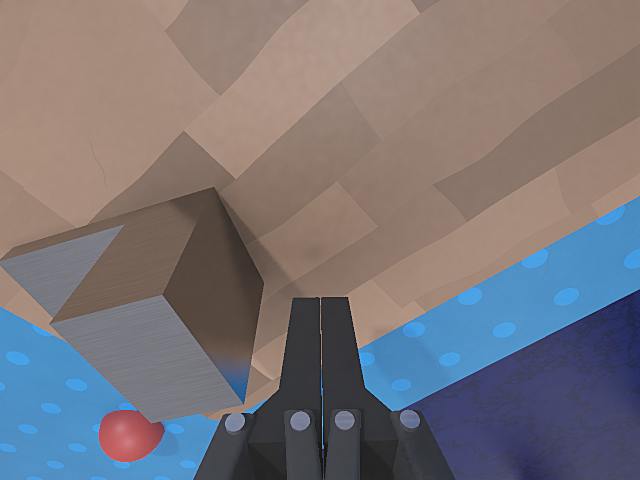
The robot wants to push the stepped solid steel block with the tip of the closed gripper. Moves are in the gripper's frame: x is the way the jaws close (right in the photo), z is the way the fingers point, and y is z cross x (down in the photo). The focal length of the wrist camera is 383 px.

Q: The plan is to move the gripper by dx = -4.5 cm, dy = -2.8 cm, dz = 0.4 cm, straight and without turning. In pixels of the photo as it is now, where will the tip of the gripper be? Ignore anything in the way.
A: (175, 251)

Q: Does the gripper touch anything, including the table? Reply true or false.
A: true

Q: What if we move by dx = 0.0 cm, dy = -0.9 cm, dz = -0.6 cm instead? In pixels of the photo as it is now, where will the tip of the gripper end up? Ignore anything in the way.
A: (320, 315)

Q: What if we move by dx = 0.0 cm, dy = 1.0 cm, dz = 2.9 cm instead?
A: (320, 286)

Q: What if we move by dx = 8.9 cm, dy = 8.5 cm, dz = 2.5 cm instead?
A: (491, 395)

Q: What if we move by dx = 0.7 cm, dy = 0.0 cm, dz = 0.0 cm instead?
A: (339, 320)

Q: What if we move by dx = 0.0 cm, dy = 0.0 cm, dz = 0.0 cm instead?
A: (321, 321)
